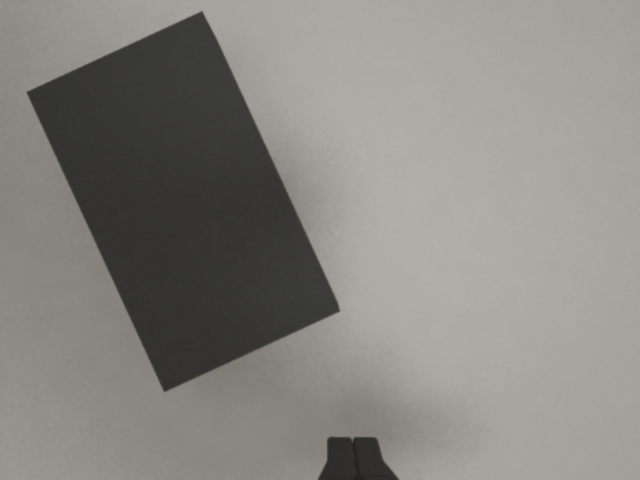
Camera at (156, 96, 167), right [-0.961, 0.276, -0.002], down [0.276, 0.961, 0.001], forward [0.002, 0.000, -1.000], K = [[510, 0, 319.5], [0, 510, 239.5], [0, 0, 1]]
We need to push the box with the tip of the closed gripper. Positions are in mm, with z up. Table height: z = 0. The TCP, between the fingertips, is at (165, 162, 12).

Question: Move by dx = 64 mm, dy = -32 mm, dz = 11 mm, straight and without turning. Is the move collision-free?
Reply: Yes.
